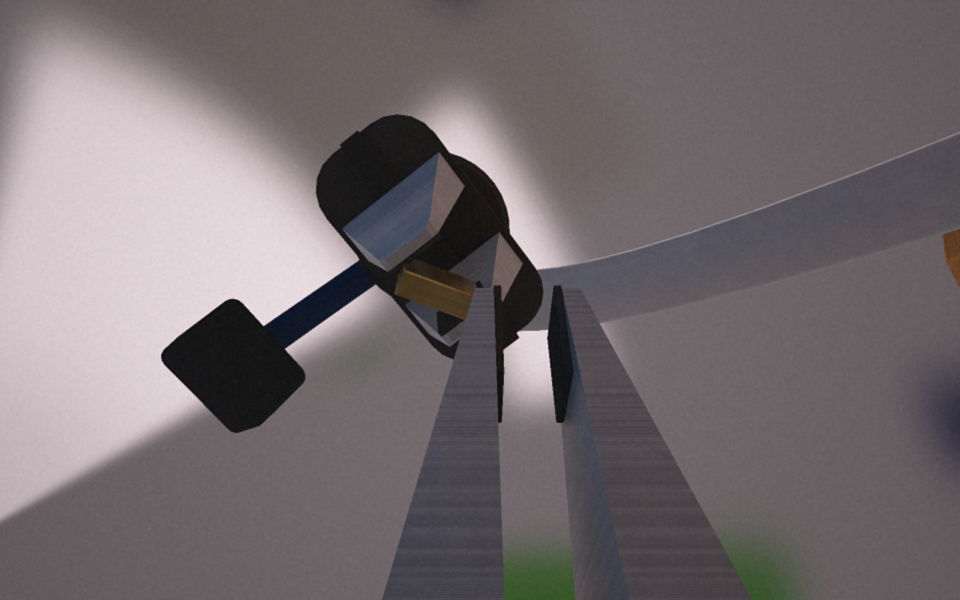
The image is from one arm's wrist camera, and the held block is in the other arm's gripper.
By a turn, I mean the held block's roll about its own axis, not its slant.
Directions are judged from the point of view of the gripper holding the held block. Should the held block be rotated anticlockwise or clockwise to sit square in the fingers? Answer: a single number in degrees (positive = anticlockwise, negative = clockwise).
+31
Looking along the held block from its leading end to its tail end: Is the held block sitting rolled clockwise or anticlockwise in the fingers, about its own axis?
anticlockwise
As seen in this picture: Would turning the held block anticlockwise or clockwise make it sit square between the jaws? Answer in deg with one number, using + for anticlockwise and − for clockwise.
-31
